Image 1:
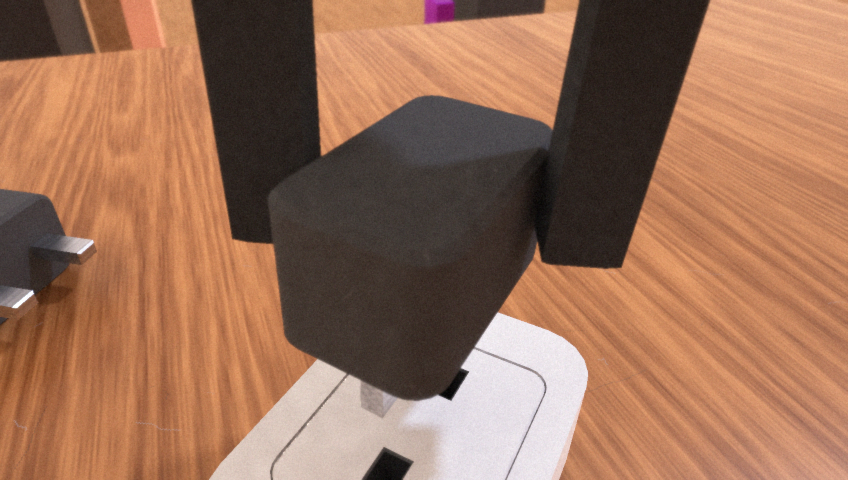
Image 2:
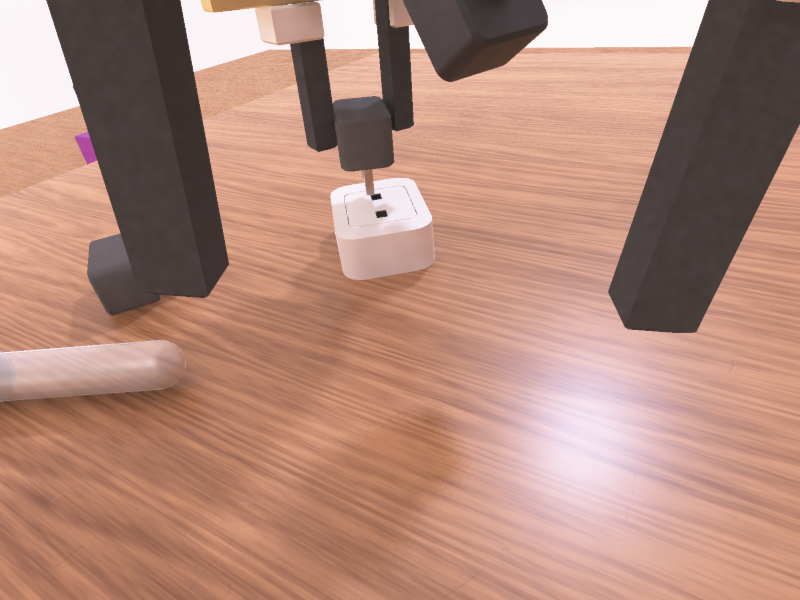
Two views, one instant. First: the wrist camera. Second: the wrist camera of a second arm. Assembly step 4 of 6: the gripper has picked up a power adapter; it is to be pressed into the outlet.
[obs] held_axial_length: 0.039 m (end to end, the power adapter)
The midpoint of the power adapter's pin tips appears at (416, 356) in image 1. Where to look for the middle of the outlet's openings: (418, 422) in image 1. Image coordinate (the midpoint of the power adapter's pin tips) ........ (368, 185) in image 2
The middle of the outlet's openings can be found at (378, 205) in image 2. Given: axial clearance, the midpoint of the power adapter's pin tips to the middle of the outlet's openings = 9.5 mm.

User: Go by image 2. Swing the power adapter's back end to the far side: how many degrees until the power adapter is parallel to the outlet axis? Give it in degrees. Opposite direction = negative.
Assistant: -0.5
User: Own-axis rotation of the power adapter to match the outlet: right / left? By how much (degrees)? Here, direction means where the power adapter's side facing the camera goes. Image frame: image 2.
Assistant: 0.7° right
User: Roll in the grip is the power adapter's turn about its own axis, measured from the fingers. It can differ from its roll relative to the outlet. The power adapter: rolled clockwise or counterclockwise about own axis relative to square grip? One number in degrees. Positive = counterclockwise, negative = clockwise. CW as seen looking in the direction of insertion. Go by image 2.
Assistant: -26.0
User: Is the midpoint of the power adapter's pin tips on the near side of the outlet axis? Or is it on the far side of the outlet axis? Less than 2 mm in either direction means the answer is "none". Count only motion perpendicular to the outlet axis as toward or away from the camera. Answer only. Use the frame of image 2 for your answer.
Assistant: Far side
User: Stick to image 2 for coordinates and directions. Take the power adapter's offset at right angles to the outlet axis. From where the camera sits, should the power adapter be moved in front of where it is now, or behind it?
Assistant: in front
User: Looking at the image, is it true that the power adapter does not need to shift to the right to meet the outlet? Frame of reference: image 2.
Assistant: No
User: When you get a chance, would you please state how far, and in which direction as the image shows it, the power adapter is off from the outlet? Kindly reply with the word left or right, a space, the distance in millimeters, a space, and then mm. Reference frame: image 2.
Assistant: left 4 mm
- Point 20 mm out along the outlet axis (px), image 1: (420, 339)
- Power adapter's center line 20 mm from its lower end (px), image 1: (422, 266)
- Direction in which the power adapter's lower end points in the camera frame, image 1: [-0.05, 0.81, 0.58]
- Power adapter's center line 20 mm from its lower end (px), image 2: (363, 146)
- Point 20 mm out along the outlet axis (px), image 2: (373, 168)
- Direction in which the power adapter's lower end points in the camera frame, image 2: [0.06, 0.82, 0.57]
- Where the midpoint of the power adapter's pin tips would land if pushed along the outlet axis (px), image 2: (370, 202)
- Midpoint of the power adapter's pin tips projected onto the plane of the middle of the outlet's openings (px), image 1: (415, 393)
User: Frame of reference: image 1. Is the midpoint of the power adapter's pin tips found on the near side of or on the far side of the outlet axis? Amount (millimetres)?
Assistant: 6 mm to the far side
